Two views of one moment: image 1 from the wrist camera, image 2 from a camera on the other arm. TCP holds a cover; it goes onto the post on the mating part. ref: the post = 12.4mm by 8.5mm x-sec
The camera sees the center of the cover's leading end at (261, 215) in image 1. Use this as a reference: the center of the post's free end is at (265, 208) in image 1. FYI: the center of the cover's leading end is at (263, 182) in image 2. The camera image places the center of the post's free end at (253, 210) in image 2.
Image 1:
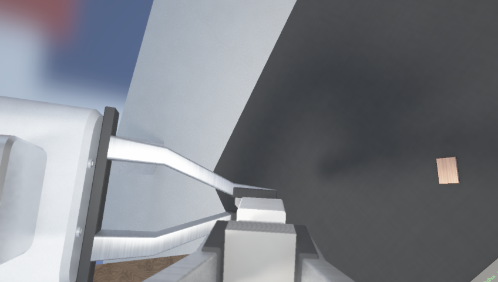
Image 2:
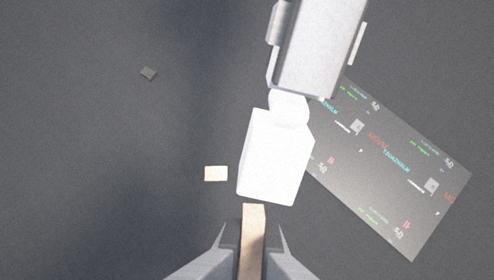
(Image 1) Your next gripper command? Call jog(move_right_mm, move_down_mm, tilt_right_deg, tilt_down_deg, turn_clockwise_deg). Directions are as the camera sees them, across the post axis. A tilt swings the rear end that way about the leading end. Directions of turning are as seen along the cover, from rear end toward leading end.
jog(4.8, -2.5, 10, -9, 0)
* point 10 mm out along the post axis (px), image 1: (268, 209)
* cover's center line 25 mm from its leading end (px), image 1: (260, 230)
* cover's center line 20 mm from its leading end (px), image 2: (278, 134)
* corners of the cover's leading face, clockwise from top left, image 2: (239, 162), (285, 173), (292, 207), (235, 194)
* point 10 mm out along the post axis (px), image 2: (255, 186)
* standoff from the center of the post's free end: 1.4 cm
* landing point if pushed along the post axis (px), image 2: (260, 216)
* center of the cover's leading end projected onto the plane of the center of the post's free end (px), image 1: (257, 212)
